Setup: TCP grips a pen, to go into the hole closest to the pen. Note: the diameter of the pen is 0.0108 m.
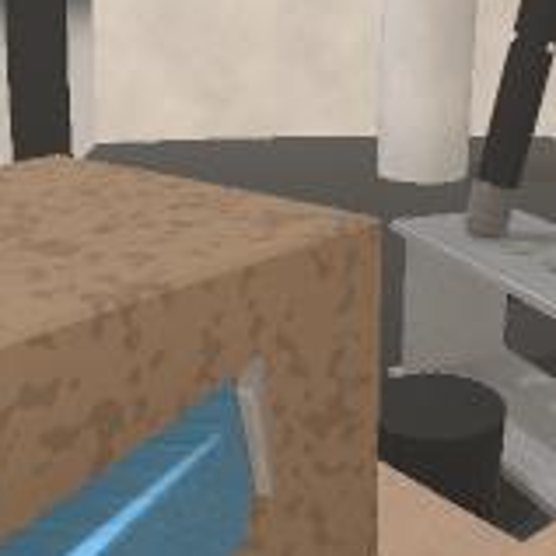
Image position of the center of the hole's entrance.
(488, 231)
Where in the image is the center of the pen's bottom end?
(484, 232)
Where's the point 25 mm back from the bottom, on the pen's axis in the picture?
(509, 134)
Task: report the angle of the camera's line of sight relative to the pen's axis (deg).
75
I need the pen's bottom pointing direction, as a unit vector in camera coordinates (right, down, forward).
[-0.22, 0.91, 0.36]
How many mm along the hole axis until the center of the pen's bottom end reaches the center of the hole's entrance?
1.0 mm
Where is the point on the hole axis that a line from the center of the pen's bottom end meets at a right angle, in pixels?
(488, 227)
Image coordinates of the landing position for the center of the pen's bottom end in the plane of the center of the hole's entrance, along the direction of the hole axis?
(483, 236)
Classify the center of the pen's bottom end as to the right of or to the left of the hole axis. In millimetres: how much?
1.1 mm left
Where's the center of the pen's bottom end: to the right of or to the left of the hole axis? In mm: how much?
1.1 mm left
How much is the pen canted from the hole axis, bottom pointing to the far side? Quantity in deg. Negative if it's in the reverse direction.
1
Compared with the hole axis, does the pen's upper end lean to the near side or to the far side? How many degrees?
1° to the near side
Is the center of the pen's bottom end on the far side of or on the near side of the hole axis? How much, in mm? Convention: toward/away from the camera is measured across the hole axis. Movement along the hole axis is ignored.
Hard to tell from this view: probably between 14.0 mm to the near side and 0.0 mm. A closer look or another angle would help.
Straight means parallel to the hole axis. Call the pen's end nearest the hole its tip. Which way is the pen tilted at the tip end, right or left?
Left
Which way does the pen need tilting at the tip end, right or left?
Right
